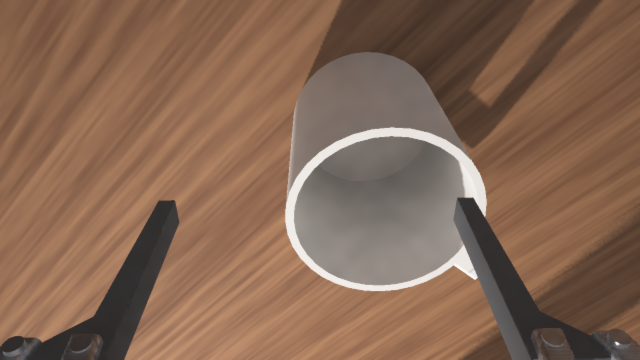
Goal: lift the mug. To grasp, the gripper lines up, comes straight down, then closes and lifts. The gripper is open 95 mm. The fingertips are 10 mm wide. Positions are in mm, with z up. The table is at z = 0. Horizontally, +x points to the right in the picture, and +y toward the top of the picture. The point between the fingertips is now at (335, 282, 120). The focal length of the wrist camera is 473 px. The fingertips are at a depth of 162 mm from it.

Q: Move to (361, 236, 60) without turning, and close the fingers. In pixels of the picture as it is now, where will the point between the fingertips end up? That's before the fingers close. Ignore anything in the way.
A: (368, 214)

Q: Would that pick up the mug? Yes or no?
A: Yes

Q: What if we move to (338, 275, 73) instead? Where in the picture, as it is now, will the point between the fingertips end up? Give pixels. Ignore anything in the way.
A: (323, 160)

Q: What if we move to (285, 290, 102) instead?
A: (180, 163)
